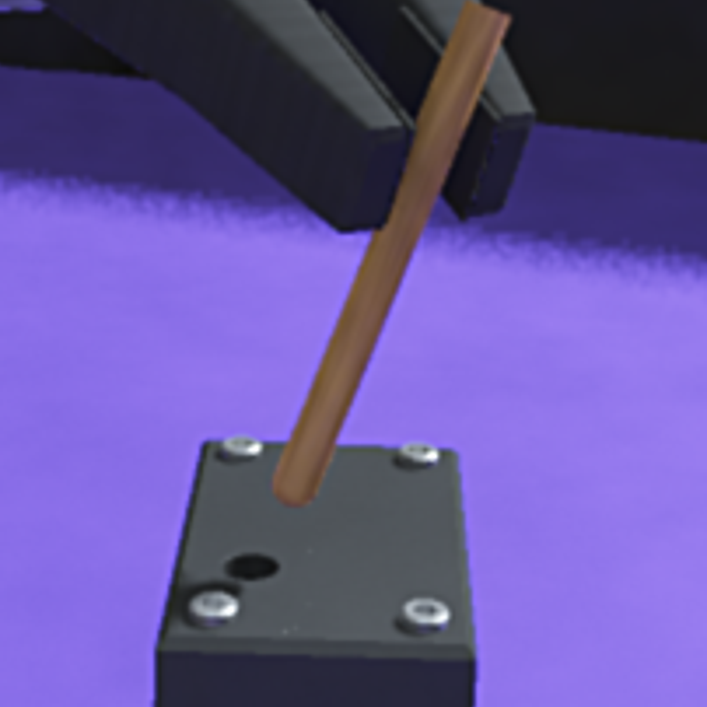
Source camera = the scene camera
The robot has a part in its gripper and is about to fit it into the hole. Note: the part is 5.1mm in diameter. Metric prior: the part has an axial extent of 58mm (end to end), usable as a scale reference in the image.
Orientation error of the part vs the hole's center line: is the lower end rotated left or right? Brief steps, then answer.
Lower end at [286, 504]
50 mm back along its center line: [459, 79]
If it were straight, that would be at [303, 56]
The difference has a component of 160.9 px right
At about 9.57 px/mm, that's 160.9 / 9.57 = 16.8 mm
Its back end leans asin(16.8 / 50) = 20° that way, so its lower end points left
Final answer: left
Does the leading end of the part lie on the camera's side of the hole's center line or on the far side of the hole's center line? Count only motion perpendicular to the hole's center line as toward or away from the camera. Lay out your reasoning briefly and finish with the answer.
Lower end at [286, 504], hole at [250, 566]
Gap along the axis ≈ 8.3 mm
Pushed straight in, it lands at [284, 573]
Its miss has a component of 6.5 px towards the camera
Scale that way ≈ 4.26 px/mm
Offset = 6.5 / 4.26 = 1.5 mm
Final answer: camera's side
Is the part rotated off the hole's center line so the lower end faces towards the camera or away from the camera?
towards
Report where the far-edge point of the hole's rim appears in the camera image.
[250, 553]
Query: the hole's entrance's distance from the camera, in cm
21.6 cm
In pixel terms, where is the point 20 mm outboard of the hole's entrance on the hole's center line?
[255, 398]
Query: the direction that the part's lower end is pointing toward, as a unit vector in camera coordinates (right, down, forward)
[-0.38, 0.92, 0.08]
